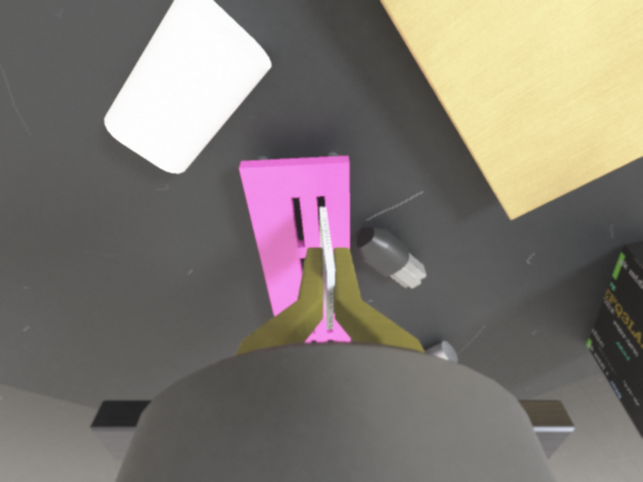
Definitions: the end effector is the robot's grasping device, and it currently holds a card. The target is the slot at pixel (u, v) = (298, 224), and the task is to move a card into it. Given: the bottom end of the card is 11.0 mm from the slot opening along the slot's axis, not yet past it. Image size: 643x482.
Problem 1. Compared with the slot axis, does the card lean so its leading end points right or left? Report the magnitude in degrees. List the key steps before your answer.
Leading end at [322, 236]
30 mm back along its center line: [329, 296]
If it were straight, that would be at [323, 304]
The difference has a component of 5.6 px right
At about 3.43 px/mm, that's 5.6 / 3.43 = 1.6 mm
Its tail end leans asin(1.6 / 30) = 3° that way, so its leading end points left
Answer: Left, 3°
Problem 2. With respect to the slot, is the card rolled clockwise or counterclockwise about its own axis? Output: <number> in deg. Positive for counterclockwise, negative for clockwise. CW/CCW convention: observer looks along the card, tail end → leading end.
-3
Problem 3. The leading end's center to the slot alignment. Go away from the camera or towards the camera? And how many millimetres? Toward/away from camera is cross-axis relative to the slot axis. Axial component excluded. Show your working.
Leading end at [322, 236], slot at [298, 224]
Gap along the axis ≈ 11.0 mm
Pushed straight in, it lands at [322, 216]
Its miss has a component of 8.1 px towards the camera
Scale that way ≈ 2.04 px/mm
Offset = 8.1 / 2.04 = 4.0 mm
Answer: Away, 4.0 mm
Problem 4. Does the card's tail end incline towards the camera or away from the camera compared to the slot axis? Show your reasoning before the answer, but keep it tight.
If it were straight, the card would be seen about 42° from end-on
It's seen about 36° from end-on
Its tail end leans 42 - 36 = 6° towards the camera, so its leading end points away from the camera
Answer: Towards
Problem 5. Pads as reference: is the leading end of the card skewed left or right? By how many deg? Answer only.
Left, 4°
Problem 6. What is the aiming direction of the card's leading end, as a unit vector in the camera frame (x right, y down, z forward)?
[-0.06, -0.59, 0.80]
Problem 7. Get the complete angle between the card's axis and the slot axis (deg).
7°
